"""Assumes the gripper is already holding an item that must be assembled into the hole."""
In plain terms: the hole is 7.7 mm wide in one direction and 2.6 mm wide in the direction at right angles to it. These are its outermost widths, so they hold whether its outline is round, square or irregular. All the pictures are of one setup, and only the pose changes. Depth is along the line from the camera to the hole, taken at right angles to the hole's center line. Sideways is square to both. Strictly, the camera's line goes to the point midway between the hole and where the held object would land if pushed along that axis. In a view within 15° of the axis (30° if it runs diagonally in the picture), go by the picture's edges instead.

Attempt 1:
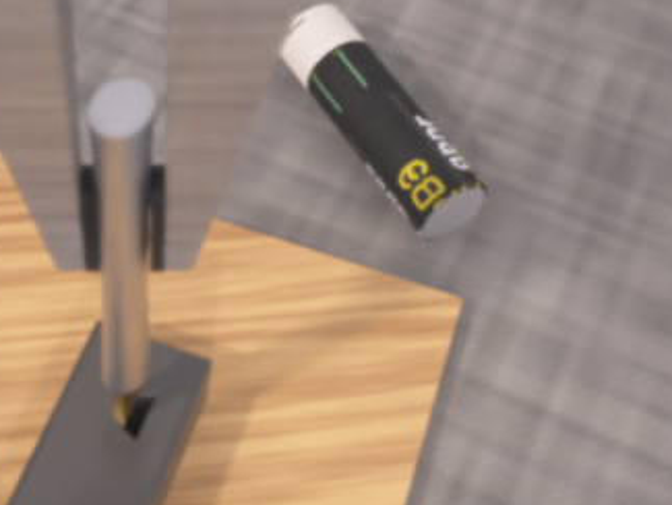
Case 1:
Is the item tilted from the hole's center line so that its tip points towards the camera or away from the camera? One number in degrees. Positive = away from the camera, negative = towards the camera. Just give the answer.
1
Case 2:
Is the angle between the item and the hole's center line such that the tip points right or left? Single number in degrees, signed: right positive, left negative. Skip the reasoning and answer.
1
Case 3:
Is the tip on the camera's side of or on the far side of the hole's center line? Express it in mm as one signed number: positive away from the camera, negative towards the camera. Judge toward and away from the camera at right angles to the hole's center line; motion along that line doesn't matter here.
1
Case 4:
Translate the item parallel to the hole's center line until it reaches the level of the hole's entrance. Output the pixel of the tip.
(126, 405)
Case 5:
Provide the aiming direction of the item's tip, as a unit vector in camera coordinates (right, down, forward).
[-0.01, 0.56, 0.83]
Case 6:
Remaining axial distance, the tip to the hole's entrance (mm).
0 mm

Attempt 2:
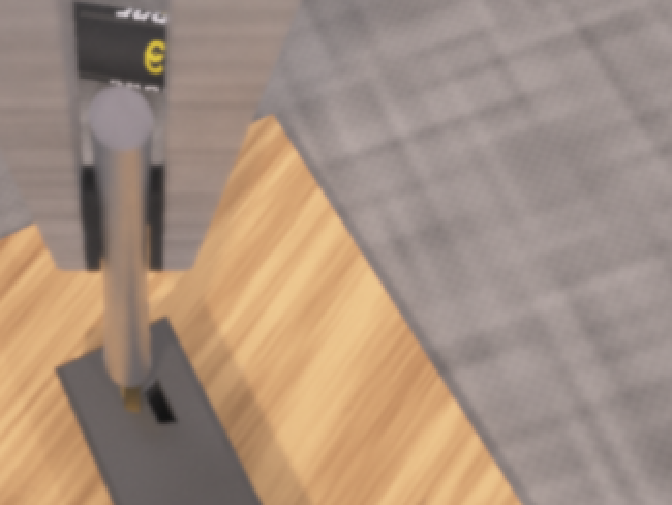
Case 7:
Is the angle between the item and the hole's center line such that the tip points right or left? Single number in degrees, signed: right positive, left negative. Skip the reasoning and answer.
-10
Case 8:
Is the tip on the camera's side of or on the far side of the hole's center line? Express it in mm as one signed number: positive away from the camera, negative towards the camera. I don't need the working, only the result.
3
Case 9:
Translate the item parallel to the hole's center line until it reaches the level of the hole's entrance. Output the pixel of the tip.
(129, 395)
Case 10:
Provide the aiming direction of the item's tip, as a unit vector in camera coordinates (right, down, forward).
[0.00, 0.52, 0.85]
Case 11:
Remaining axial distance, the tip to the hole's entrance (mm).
0 mm
